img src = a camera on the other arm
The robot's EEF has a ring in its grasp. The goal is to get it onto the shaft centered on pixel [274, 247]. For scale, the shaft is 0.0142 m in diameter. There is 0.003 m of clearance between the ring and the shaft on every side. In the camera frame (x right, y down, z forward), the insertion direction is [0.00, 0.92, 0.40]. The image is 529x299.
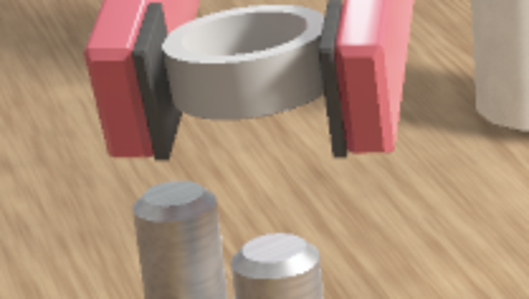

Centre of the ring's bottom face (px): (255, 88)
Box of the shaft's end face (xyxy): [242, 233, 306, 262]
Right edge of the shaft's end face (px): (306, 244)
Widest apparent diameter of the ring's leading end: 164 px
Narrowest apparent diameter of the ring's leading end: 56 px
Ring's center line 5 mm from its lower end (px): (250, 60)
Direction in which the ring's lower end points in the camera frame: [0.07, 0.91, 0.41]
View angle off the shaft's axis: 64°
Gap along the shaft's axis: 23 mm
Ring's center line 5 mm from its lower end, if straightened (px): (252, 60)
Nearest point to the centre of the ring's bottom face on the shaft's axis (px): (261, 118)
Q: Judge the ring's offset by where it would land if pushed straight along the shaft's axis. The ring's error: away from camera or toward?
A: Away from the camera.
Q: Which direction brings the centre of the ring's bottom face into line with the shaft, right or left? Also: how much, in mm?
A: 0 mm
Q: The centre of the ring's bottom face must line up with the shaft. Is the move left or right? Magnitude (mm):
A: 0 mm
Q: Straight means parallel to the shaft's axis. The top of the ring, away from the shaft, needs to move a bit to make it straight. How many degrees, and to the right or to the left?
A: 4° to the right
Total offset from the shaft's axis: 13 mm
